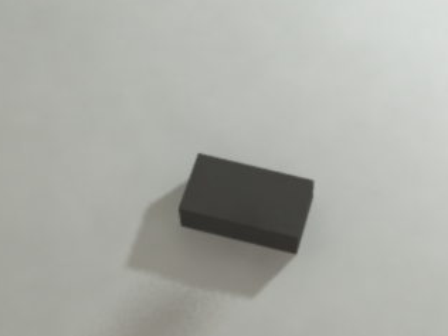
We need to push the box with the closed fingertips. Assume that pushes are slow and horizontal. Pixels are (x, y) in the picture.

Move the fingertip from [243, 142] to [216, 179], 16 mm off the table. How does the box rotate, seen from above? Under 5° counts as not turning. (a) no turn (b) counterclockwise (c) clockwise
b
